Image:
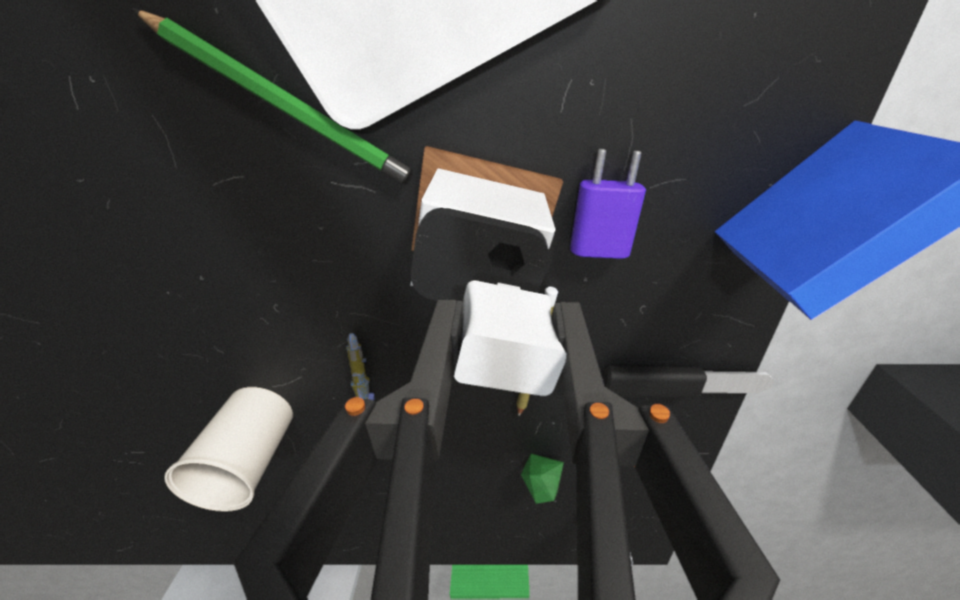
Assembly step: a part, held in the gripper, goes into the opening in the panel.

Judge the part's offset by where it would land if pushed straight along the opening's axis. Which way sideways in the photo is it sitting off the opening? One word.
left
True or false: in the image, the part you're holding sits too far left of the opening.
True
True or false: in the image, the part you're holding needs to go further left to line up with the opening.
False
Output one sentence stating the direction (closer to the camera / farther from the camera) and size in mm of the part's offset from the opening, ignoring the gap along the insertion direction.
The part is 4.6 mm farther from the camera.
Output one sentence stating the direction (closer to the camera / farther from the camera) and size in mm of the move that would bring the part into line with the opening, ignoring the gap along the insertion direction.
Move it 4.6 mm closer to the camera.
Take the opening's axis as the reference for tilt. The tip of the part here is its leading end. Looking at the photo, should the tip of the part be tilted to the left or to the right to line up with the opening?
To the right.
